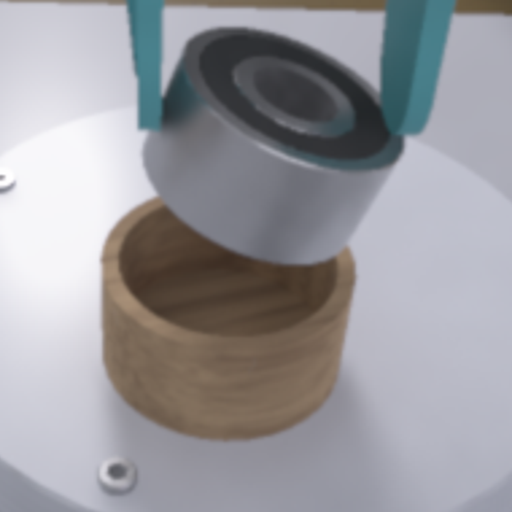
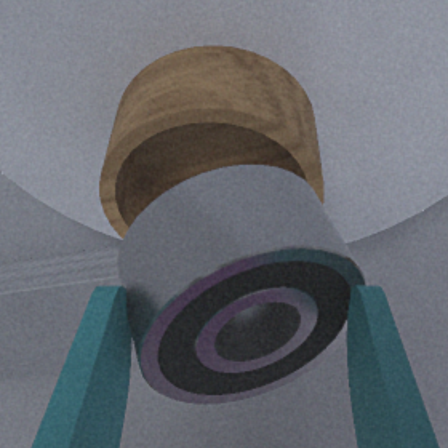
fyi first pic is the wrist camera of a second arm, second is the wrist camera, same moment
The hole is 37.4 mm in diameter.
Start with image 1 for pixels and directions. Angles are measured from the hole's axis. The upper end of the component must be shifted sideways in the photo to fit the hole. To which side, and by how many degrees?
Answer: Left, 18°

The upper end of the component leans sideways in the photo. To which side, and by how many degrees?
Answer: Right, 18°

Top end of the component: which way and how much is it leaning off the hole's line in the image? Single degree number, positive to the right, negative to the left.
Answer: 18°

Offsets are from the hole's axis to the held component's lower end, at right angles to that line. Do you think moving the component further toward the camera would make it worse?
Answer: No

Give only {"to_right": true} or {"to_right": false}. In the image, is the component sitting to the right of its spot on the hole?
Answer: {"to_right": true}

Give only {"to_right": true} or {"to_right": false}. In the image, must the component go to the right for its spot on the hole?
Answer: {"to_right": false}
